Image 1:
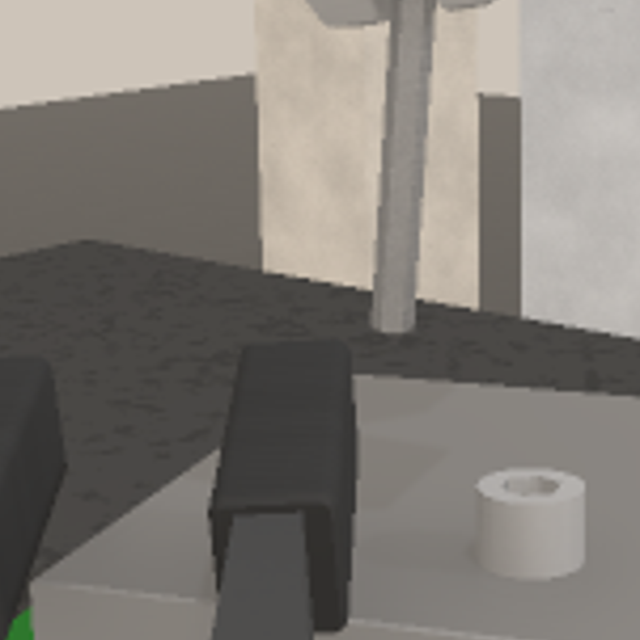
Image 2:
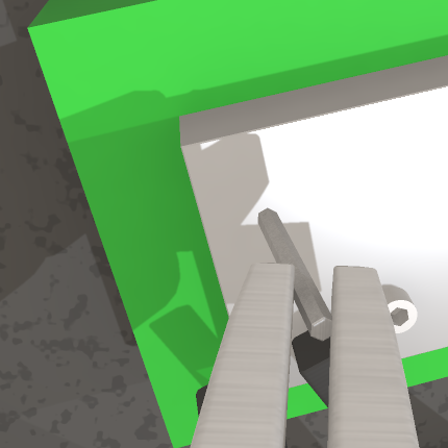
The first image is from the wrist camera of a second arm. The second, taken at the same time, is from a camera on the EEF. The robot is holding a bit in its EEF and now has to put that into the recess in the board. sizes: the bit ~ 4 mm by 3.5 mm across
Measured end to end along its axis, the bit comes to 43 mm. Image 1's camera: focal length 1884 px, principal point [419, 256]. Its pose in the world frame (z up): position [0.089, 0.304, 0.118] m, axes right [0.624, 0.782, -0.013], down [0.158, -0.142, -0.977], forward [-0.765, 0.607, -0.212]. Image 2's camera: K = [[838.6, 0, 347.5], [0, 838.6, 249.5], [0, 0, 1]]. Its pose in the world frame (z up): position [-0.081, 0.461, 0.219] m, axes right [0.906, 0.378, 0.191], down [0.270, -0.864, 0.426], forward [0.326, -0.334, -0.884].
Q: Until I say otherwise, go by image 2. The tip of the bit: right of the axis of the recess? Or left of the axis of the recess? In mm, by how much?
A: 16.8 mm left
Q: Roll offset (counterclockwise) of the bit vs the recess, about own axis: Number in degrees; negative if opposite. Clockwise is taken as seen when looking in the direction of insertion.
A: -13
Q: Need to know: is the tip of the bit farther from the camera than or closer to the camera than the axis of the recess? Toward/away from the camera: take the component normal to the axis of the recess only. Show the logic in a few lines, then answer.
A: Image 2: tip at [267, 217], recess at [398, 316]
Image 1: tip at [392, 329], recess at [531, 485]
Let g be the gap along the axis, d the offset away from image 2's camera, and s the offset to the right in image 2
s ≈ -16.8 mm
In image 2 it looks -27.4 mm out along the axis: 0.55 g + 0.83 d + 0.07 s = -27.4
In image 1 it looks 14.5 mm out along the axis: 0.94 g - 0.33 d - 0.04 s = 14.5
Solving: g = 2.9 mm, d = -33.5 mm
So: closer
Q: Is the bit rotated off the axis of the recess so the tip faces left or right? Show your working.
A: Tip at [267, 217]
30 mm back along its center line: [302, 288]
If it were straight, that would be at [287, 292]
The difference has a component of 15.7 px right
At about 6.43 px/mm, that's 15.7 / 6.43 = 2.4 mm
Its tail end leans asin(2.4 / 30) = 5° that way, so its tip points left
So: left
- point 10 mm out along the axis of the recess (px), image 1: [531, 357]
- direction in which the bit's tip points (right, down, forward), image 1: [-0.07, 0.97, 0.24]
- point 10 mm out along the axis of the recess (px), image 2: [410, 341]
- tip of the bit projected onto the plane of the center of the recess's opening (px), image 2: [265, 211]
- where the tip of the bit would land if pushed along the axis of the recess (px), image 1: [392, 360]
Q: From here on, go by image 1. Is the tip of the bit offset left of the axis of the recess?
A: yes
